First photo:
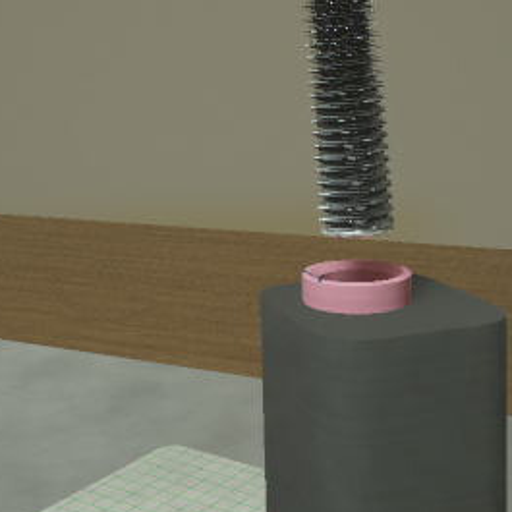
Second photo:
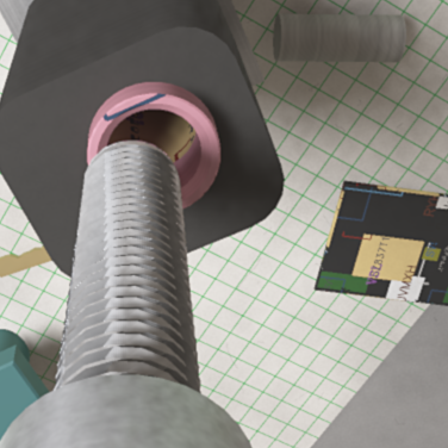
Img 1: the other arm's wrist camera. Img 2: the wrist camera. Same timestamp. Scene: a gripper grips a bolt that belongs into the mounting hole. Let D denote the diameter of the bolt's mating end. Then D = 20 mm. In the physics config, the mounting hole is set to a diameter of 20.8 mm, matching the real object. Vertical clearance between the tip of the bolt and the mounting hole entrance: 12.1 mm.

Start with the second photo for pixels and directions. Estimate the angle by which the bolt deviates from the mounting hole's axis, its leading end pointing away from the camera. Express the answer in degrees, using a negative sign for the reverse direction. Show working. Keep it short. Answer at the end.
Leading end at (132, 183)
50 mm back along its center line: (129, 305)
If it were straight, that would be at (137, 320)
The difference has a component of 15.8 px towards the camera
At about 5.34 px/mm, that's 15.8 / 5.34 = 3.0 mm
Its rear end leans asin(3.0 / 50) = 3° that way, so its leading end points away from the camera
=> 3
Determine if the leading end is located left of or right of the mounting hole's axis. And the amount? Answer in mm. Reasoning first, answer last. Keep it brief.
Leading end at (132, 183), mounting hole at (154, 157)
Gap along the axis ≈ 12.1 mm
Pushed straight in, it lands at (131, 159)
Its miss has a component of 22.7 px left
Scale that way ≈ 4.63 px/mm
Offset = 22.7 / 4.63 = 4.9 mm
=> left, 4.9 mm
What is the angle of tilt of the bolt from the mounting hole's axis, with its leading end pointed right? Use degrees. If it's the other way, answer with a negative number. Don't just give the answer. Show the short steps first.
Leading end at (132, 183)
50 mm back along its center line: (129, 305)
If it were straight, that would be at (137, 320)
The difference has a component of 6.6 px left
At about 6.37 px/mm, that's 6.6 / 6.37 = 1.0 mm
Its rear end leans asin(1.0 / 50) = 1° that way, so its leading end points right
=> 1
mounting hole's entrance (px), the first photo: (356, 271)
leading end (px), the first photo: (357, 229)
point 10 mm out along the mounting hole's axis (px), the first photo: (355, 234)
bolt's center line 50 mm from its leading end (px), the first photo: (342, 37)
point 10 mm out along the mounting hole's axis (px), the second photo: (155, 177)
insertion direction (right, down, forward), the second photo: [-0.02, -0.46, 0.89]
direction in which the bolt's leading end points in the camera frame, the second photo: [0.00, -0.41, 0.91]
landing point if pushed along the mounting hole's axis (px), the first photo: (358, 275)
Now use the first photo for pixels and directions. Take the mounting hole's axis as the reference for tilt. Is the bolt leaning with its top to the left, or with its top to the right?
Top to the left
